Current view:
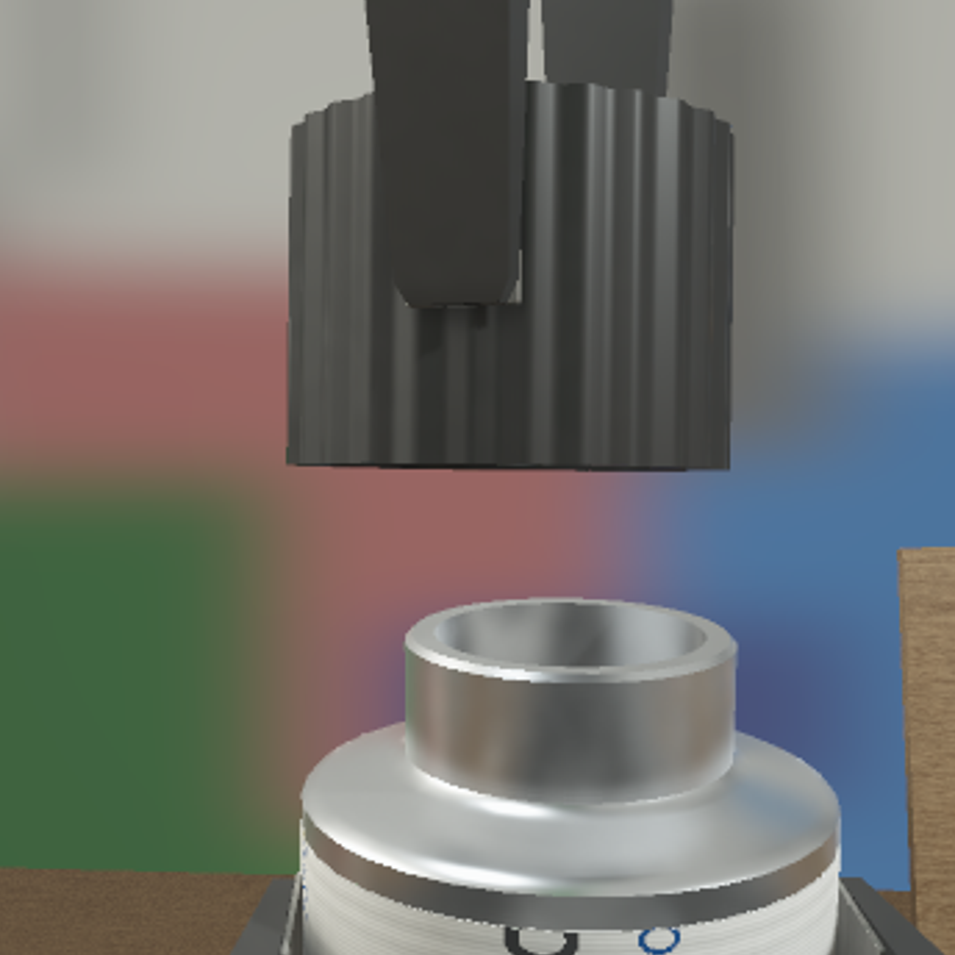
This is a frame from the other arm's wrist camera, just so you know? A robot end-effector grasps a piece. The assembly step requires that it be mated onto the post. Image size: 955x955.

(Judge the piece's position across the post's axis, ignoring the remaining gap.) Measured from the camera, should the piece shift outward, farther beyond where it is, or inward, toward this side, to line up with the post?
Outward

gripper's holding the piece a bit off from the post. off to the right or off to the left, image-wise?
to the left

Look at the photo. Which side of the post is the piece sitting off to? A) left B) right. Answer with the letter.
A

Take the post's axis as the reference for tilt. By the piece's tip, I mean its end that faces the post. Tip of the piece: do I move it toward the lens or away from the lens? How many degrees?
Away from the lens, 8°

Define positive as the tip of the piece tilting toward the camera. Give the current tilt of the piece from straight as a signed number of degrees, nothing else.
8

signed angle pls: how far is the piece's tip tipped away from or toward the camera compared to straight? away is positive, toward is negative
-8°
